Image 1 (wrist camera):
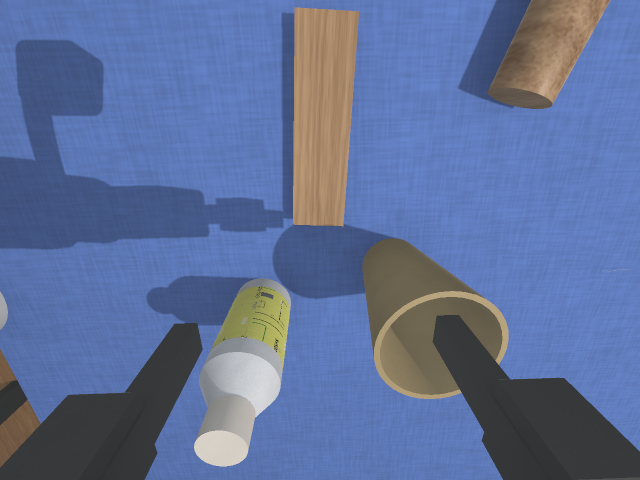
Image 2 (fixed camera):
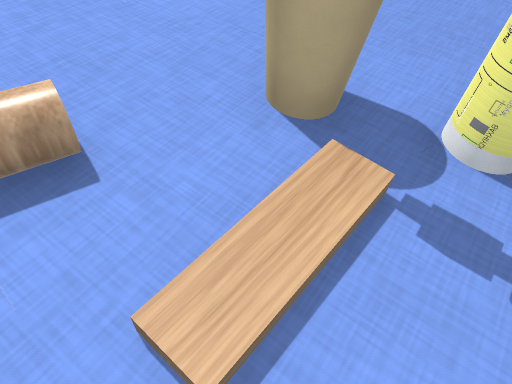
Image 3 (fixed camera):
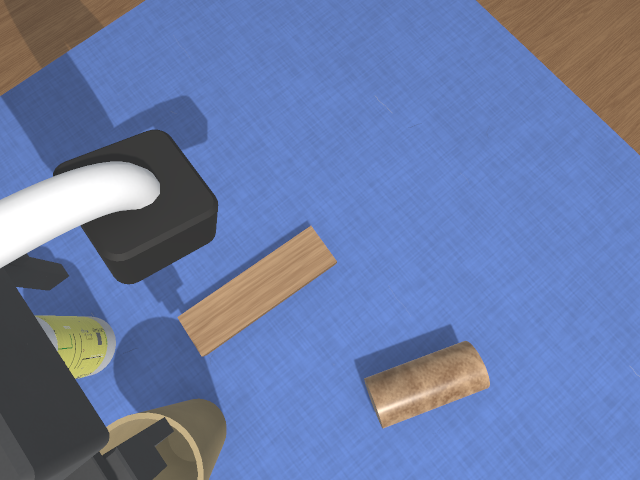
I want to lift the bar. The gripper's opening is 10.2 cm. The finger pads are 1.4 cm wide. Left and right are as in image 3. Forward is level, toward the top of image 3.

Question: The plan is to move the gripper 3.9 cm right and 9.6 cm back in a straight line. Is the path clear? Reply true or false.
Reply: true
